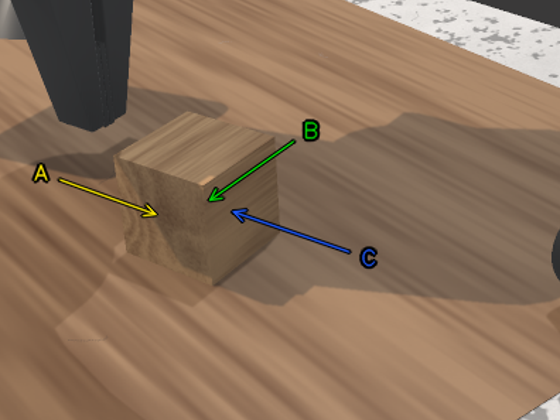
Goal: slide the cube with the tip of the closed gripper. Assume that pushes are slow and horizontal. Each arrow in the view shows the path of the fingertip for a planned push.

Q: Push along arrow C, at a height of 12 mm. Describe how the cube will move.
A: It slides along with almost no turn.
